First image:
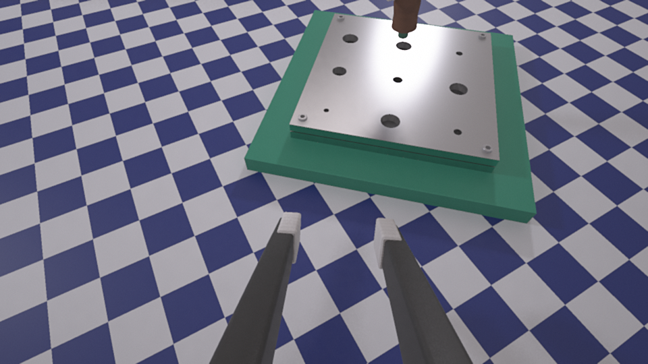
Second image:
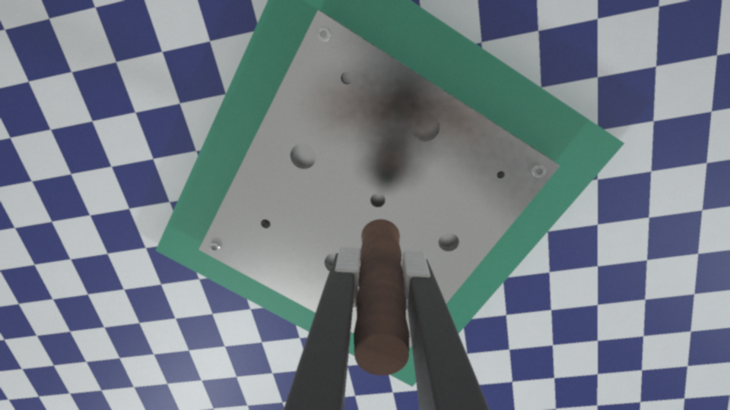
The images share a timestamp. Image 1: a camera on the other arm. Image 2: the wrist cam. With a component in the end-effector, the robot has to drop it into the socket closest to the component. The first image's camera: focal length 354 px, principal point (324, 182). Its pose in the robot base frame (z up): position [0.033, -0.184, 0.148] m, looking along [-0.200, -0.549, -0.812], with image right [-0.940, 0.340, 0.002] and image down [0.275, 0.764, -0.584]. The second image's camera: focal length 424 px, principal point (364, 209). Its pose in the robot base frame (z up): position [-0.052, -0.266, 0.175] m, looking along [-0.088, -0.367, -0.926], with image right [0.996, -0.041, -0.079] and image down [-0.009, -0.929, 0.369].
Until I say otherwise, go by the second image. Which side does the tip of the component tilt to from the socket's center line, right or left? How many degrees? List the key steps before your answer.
Tip at (380, 229)
50 mm back along its center line: (381, 329)
If it were straight, that would be at (370, 321)
The difference has a component of 11.6 px right
At about 4.44 px/mm, that's 11.6 / 4.44 = 2.6 mm
Its rear end leans asin(2.6 / 50) = 3° that way, so its tip points left
Answer: left, 3°
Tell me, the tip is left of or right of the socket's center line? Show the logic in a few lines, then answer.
Tip at (380, 229), socket at (377, 200)
Gap along the axis ≈ 27.1 mm
Pushed straight in, it lands at (383, 200)
Its miss has a component of 5.7 px right
Scale that way ≈ 2.55 px/mm
Offset = 5.7 / 2.55 = 2.2 mm
Answer: right
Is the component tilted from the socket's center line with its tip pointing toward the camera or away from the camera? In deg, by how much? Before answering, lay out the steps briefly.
Tip at (380, 229)
50 mm back along its center line: (381, 329)
If it were straight, that would be at (370, 321)
The difference has a component of 7.5 px away from the camera
At about 3.66 px/mm, that's 7.5 / 3.66 = 2.0 mm
Its rear end leans asin(2.0 / 50) = 2° that way, so its tip points toward the camera
Answer: toward, 2°
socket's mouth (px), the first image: (397, 79)
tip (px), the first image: (402, 36)
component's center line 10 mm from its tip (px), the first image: (405, 17)
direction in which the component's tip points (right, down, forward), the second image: [0.03, -0.41, 0.91]
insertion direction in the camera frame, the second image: [0.08, -0.37, 0.93]
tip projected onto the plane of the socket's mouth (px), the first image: (394, 80)
